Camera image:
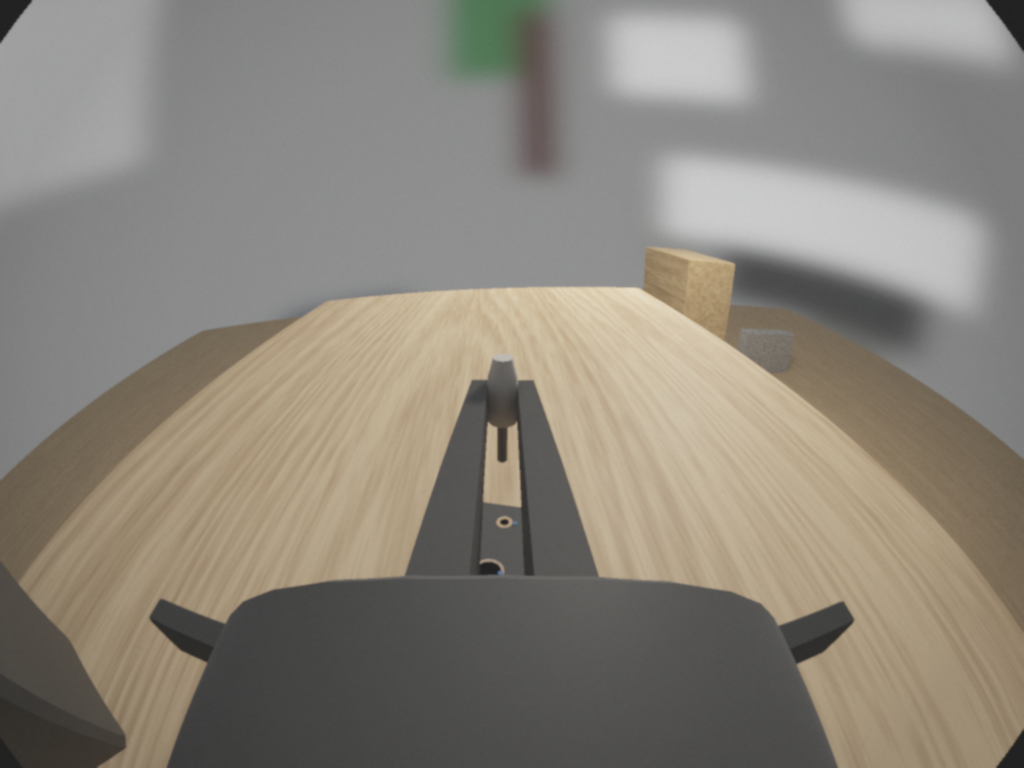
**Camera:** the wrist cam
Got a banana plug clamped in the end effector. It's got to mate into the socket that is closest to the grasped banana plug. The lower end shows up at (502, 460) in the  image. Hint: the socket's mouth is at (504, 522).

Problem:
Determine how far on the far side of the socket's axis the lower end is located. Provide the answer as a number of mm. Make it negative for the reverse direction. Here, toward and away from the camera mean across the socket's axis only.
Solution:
-3.7

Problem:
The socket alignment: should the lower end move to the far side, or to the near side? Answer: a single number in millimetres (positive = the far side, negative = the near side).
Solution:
3.7

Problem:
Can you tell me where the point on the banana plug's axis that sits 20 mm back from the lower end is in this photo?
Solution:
(502, 415)

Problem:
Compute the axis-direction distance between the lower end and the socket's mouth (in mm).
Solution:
37.8

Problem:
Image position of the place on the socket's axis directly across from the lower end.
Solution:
(501, 455)

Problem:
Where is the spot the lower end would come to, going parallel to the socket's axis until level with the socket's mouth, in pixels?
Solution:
(504, 528)
